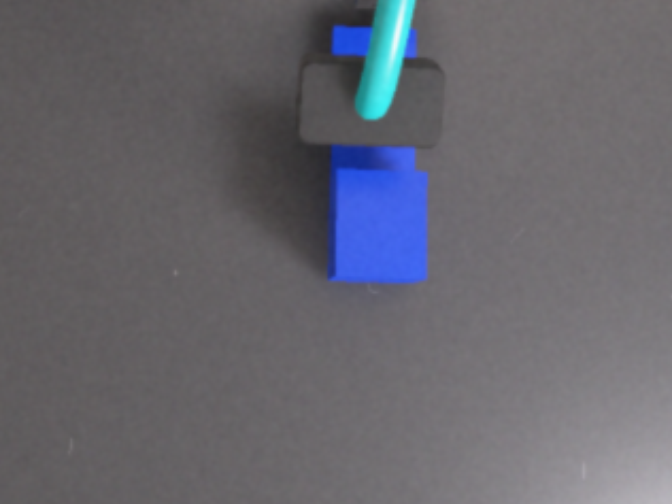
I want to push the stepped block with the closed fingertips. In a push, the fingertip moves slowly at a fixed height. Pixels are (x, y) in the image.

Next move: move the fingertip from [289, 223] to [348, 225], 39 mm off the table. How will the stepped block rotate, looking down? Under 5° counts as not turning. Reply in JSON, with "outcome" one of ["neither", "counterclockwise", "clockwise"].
{"outcome": "counterclockwise"}

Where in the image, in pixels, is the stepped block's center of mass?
[374, 192]

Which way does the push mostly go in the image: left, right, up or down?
right
